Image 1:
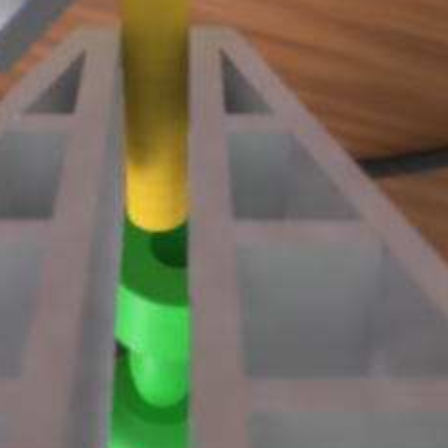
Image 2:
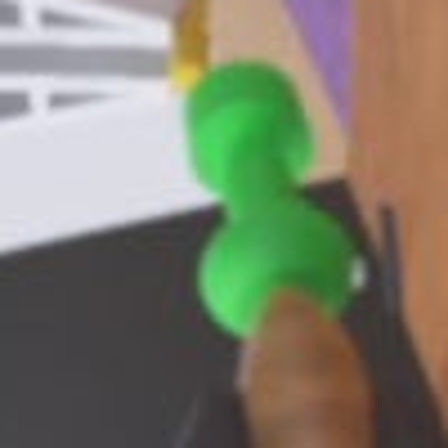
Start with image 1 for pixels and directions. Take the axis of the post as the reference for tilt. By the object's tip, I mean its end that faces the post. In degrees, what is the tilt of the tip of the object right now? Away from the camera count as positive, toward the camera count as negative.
-5.6°

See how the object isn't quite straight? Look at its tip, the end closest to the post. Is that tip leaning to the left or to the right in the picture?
Right

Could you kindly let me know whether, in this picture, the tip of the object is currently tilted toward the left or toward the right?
The tip is tilted toward the right.

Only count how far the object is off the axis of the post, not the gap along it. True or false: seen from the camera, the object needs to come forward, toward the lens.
True

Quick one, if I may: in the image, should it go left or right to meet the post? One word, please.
left
